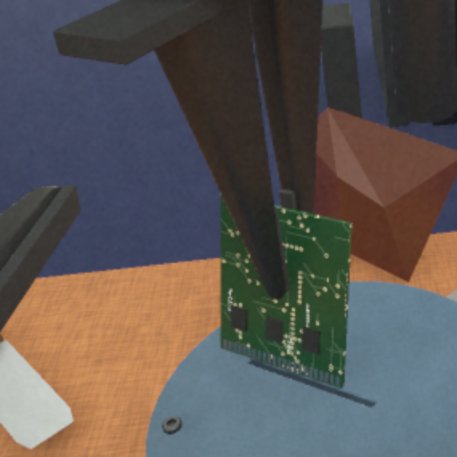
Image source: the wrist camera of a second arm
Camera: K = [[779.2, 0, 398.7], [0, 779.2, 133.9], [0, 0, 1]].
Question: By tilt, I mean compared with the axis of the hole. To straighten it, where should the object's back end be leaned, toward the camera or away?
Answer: It should be leaned toward the camera.
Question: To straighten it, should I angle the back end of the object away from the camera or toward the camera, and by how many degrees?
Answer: Toward the camera, 11.0 degrees
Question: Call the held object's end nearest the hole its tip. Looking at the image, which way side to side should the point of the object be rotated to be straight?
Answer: Right
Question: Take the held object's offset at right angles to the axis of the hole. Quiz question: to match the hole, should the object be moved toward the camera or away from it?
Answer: Toward it
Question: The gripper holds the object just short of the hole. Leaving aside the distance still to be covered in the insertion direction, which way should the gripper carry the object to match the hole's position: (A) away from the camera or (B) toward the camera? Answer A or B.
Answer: B
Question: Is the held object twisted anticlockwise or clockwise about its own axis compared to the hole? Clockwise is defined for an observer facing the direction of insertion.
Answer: anticlockwise
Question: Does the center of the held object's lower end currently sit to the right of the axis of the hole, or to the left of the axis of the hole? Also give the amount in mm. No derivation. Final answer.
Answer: 8.6 mm left
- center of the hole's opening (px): (309, 381)
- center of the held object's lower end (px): (280, 366)
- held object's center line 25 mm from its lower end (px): (281, 298)
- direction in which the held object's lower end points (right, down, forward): [-0.06, 0.96, 0.26]
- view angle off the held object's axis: 58.1 degrees
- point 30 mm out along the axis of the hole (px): (298, 310)
